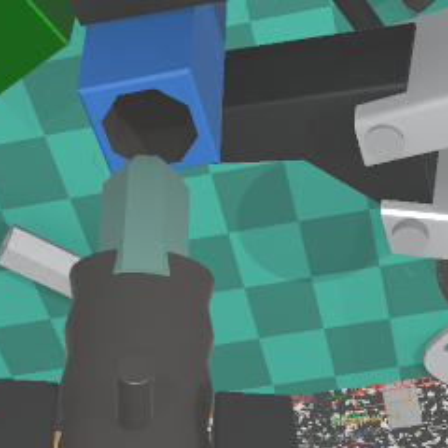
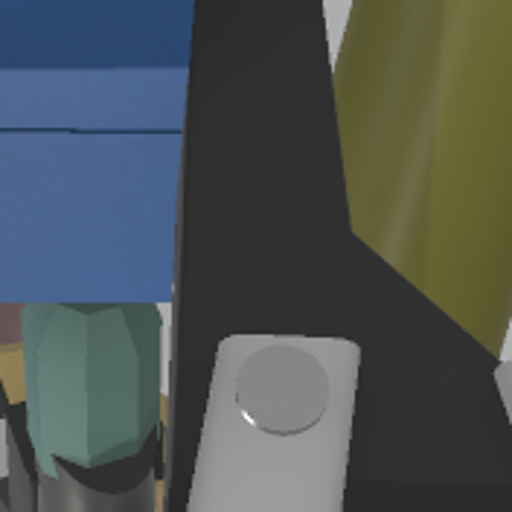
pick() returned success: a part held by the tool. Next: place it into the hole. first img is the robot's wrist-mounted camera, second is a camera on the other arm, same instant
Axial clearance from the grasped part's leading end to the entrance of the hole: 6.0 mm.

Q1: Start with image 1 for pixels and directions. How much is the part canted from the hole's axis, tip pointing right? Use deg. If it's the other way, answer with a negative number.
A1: -2
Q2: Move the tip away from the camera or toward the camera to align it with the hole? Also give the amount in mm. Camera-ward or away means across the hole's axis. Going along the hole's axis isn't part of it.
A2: toward, 1 mm
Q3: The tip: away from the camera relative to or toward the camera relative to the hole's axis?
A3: away
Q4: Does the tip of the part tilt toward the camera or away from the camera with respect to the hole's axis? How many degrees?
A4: toward, 1°
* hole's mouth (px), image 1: [150, 129]
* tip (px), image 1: [147, 175]
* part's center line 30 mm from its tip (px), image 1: [136, 392]
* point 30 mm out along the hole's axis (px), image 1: [130, 330]
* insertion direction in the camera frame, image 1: [0.00, -0.81, 0.59]
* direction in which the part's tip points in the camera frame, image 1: [-0.02, -0.82, 0.57]
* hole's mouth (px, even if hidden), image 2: [71, 228]
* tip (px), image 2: [91, 280]
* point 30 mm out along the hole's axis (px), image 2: [68, 474]
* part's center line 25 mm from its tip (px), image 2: [95, 484]
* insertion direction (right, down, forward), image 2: [0.09, -0.68, -0.73]
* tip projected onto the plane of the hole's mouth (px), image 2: [92, 224]
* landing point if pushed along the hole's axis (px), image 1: [150, 139]
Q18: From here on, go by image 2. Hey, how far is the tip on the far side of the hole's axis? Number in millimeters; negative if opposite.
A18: 0
